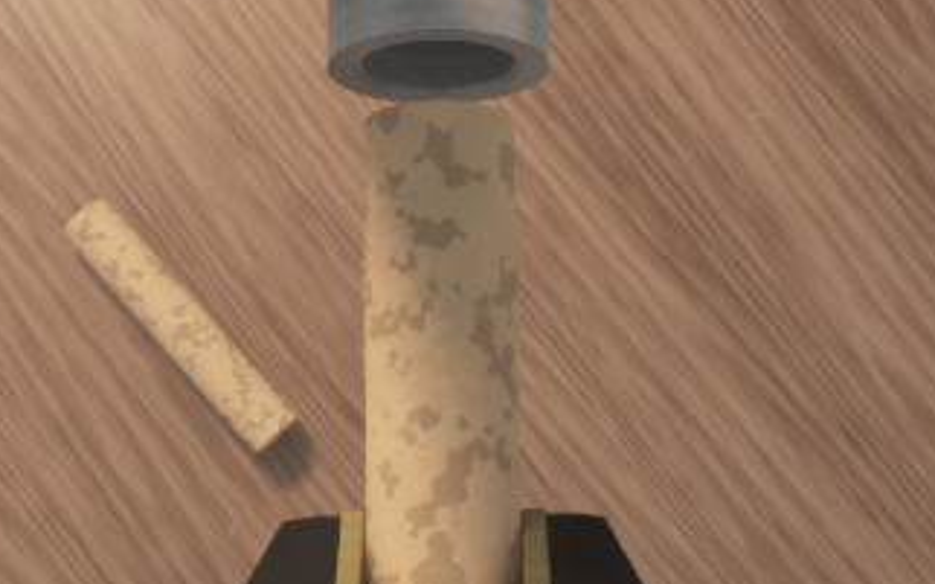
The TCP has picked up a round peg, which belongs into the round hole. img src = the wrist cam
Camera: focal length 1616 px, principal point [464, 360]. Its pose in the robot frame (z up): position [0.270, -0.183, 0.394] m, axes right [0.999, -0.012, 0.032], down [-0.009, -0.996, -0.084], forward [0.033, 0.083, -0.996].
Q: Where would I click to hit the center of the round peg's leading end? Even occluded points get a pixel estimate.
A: [439, 124]
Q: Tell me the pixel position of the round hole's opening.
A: [438, 69]
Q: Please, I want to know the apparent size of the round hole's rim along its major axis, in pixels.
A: 153
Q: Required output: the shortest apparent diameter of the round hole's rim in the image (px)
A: 51
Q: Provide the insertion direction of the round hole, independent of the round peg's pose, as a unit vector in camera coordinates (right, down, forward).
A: [-0.01, -0.99, 0.16]
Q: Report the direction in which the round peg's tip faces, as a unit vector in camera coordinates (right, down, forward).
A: [-0.01, -0.99, 0.16]
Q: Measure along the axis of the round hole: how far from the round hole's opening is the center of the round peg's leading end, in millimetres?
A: 5.2 mm
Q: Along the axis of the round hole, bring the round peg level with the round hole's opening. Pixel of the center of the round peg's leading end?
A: [438, 69]
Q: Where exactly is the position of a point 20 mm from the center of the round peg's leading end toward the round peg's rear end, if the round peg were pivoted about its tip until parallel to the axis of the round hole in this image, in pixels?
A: [441, 343]
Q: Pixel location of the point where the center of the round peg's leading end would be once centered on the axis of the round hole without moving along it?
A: [439, 124]
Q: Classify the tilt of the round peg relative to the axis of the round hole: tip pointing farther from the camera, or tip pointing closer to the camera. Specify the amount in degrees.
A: 0.0 deg
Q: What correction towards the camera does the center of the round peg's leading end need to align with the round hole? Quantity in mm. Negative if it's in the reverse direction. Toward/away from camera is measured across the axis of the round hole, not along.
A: 0.0
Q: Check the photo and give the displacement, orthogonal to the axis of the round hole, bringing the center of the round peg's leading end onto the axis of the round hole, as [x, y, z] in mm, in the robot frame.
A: [0.0, 0.0, 0.0]
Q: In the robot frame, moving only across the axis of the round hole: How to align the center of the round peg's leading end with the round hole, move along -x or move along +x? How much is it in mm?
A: 0.0 mm
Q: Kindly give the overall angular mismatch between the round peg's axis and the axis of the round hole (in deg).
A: 0.0
